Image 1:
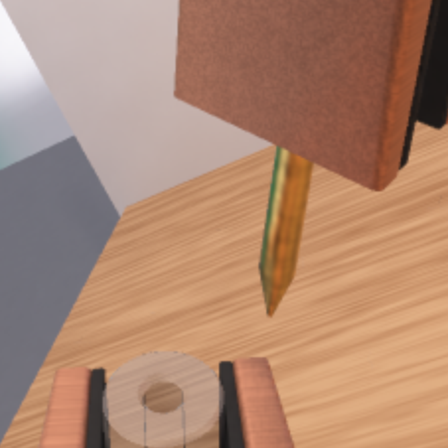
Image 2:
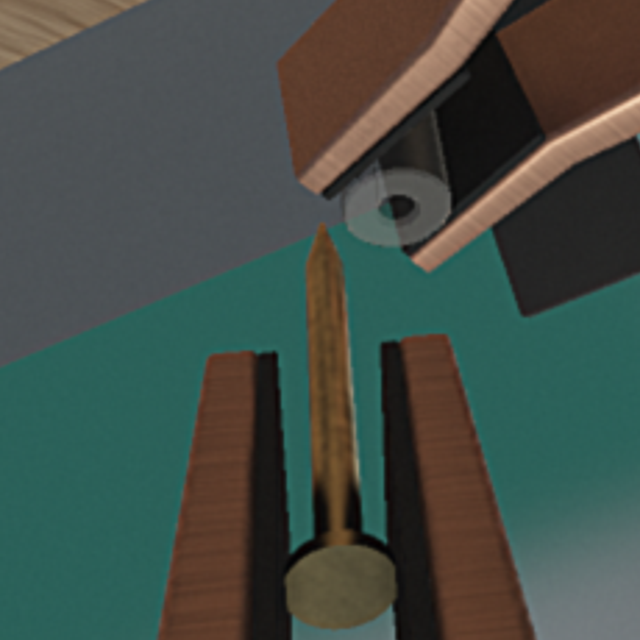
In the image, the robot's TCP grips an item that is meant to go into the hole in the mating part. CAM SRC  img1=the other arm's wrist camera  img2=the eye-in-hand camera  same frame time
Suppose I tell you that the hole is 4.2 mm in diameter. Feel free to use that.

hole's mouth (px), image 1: (163, 392)
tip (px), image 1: (269, 315)
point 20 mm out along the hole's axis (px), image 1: (157, 213)
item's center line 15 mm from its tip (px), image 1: (289, 189)
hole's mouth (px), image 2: (397, 210)
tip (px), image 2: (322, 224)
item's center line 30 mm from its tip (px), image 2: (337, 520)
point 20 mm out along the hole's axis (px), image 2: (421, 388)
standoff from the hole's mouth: 7.0 mm
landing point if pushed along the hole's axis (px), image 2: (318, 169)
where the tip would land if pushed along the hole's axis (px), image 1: (270, 374)
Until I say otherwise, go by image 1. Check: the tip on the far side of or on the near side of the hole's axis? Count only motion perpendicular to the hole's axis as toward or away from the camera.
far side
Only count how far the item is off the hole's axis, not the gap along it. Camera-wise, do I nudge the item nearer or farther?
nearer
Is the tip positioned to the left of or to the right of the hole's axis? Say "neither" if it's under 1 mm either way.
right
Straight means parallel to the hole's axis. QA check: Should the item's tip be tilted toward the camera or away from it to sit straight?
The tip should be tilted 5° toward the camera.
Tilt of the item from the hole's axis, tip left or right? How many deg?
left, 7°
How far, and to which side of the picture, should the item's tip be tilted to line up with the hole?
7° to the right
